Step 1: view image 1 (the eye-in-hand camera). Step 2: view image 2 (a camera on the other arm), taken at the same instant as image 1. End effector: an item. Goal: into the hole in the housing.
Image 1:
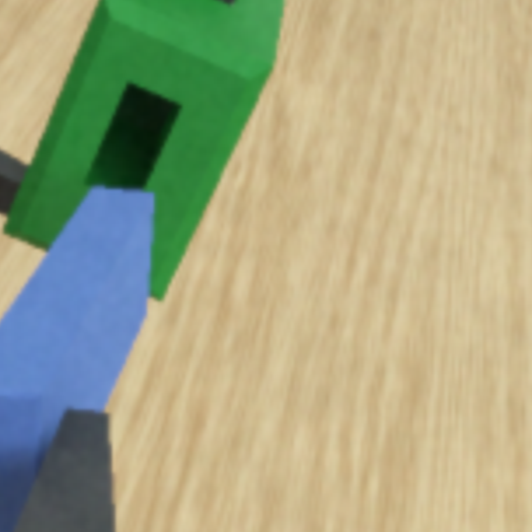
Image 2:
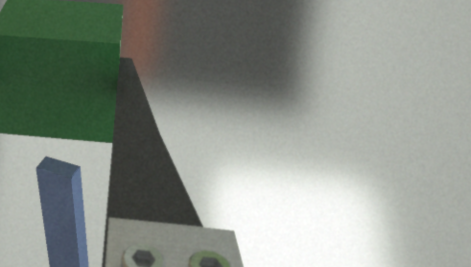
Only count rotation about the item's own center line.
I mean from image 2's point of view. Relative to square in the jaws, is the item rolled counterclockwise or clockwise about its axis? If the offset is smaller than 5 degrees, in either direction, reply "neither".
neither
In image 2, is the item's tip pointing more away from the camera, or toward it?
toward
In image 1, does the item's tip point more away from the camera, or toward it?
away
